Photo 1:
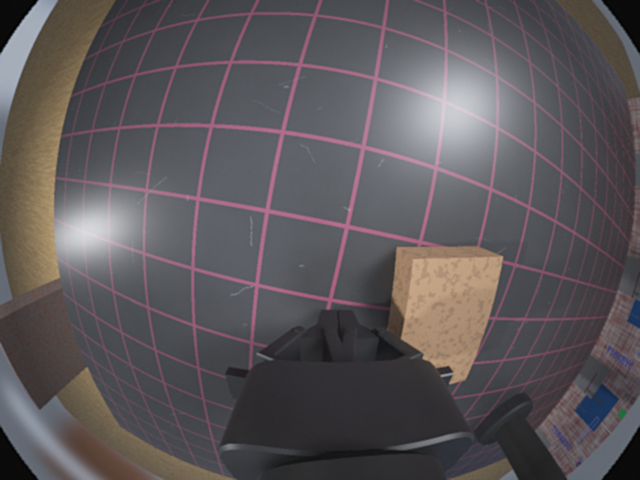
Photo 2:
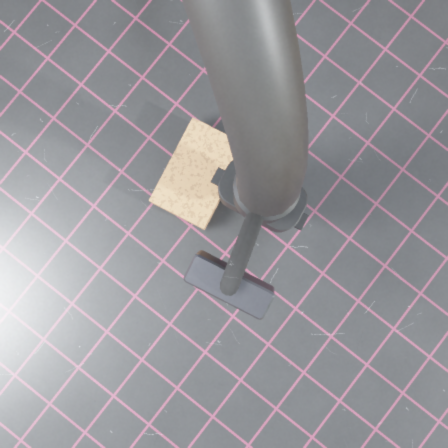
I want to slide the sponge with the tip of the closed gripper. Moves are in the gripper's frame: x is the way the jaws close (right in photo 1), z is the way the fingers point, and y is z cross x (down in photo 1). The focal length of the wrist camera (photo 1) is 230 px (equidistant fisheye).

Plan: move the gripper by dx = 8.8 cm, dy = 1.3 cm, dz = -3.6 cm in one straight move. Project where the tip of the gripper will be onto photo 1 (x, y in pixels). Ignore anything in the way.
[480, 360]

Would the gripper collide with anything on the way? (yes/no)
yes
